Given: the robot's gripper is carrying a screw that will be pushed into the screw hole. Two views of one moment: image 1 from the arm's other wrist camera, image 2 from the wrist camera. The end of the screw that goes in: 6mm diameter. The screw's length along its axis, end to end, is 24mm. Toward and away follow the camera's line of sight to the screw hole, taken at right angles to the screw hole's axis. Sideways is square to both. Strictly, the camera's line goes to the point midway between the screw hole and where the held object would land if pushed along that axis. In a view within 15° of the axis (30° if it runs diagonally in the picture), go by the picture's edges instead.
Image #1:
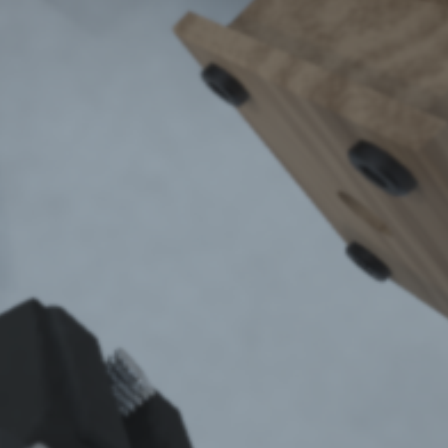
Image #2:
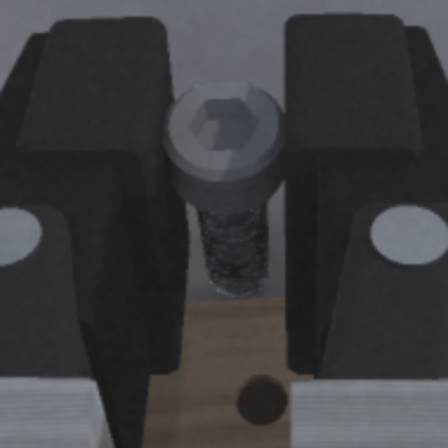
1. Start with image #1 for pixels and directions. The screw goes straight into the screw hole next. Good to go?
No. Tilt the screw's back end 6 deg toward the bottom of the picture and 4 deg to the near side, pivoting on its tip. Move the screw 4.1 mm toward the bottom of the picture and 4.6 mm to the near side. Then guide it straight in.
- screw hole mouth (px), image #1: (364, 213)
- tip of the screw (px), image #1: (137, 369)
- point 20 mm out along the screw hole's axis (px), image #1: (220, 350)
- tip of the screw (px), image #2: (238, 270)
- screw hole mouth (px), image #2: (261, 399)
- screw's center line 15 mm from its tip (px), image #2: (229, 185)
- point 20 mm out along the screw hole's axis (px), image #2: (255, 355)
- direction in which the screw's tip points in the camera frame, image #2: [0.04, 0.48, 0.88]
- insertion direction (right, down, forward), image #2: [0.05, 0.37, 0.93]
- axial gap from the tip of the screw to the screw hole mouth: 28.0 mm
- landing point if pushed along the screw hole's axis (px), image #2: (250, 350)
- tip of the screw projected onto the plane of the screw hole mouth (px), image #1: (323, 191)

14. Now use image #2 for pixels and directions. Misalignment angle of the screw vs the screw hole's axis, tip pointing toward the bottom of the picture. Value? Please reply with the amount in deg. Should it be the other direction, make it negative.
7

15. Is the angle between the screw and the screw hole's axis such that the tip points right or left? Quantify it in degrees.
0 deg
